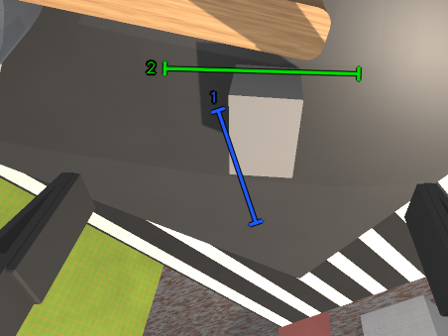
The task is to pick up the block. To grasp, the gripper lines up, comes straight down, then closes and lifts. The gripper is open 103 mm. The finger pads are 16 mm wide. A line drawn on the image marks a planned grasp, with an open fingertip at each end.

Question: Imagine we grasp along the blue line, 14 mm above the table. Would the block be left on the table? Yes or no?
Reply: Yes
